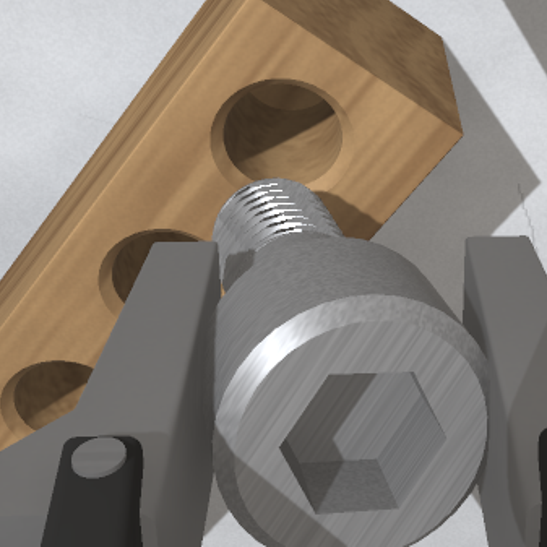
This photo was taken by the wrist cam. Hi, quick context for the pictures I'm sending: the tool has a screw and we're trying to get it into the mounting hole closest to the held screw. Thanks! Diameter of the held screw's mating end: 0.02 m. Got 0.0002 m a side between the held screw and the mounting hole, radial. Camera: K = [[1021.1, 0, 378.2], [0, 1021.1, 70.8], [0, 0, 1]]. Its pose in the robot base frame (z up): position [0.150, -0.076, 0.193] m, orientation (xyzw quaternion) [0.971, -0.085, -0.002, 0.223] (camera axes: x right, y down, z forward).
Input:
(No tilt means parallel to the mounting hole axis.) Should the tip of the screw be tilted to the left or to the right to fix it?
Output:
The tip should be tilted to the right.
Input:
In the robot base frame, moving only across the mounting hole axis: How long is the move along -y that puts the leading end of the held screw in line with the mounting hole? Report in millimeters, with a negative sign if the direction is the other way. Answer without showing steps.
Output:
-10
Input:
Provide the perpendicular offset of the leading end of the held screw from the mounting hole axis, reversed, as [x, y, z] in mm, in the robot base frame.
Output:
[3.2, 9.6, 0.0]
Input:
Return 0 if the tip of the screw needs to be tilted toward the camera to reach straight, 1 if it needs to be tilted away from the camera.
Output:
0
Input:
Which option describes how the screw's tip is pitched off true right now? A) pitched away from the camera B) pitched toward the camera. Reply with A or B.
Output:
A
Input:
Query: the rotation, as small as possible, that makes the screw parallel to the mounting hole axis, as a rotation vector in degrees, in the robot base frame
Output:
[12, -15, 0]
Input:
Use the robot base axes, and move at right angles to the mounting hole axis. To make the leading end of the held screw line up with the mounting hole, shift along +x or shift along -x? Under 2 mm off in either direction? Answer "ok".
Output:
+x
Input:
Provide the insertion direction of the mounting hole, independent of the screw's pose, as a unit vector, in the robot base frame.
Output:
[0.00, 0.00, -1.00]
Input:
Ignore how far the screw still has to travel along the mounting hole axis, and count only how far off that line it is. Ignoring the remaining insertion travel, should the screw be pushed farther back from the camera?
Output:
No.
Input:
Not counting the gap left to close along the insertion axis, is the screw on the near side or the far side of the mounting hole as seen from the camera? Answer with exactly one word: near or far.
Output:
far
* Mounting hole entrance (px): (282, 143)
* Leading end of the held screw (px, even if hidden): (271, 233)
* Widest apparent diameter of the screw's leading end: 112 px
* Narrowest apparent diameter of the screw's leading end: 103 px
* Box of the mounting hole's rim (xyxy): [222, 89, 342, 194]
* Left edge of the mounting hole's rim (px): (222, 137)
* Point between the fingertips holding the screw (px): (343, 319)
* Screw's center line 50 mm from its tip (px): (336, 379)
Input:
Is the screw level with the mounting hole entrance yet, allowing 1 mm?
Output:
No
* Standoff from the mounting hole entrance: 12 mm
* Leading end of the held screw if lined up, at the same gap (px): (278, 180)
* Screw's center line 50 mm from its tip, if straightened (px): (246, 476)
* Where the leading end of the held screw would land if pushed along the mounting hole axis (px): (275, 193)
